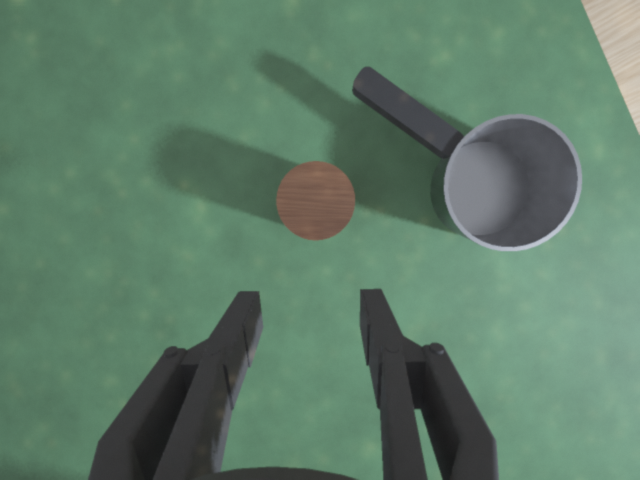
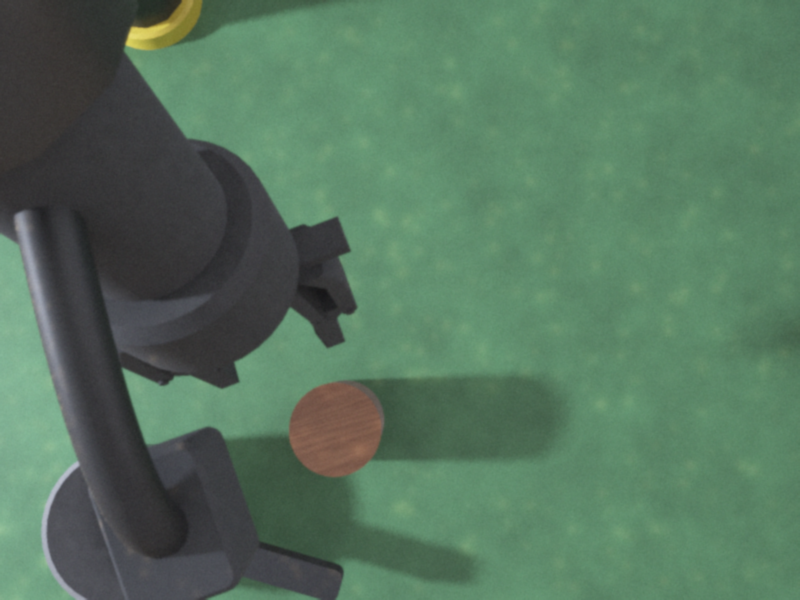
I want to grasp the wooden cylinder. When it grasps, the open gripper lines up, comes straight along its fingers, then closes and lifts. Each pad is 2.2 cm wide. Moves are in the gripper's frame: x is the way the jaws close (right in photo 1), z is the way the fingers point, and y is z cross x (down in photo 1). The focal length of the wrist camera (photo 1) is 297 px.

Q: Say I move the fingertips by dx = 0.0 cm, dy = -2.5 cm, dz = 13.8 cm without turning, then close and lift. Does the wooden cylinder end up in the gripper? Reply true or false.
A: false
